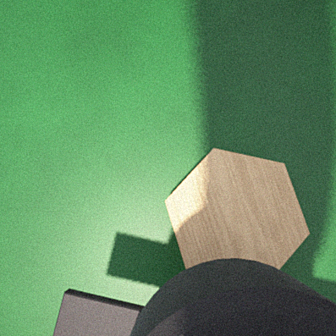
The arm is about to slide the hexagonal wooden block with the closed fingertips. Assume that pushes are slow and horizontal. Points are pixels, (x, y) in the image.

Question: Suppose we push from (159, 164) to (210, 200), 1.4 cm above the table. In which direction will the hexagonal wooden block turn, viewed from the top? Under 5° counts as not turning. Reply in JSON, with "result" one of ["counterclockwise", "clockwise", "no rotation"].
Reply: {"result": "no rotation"}
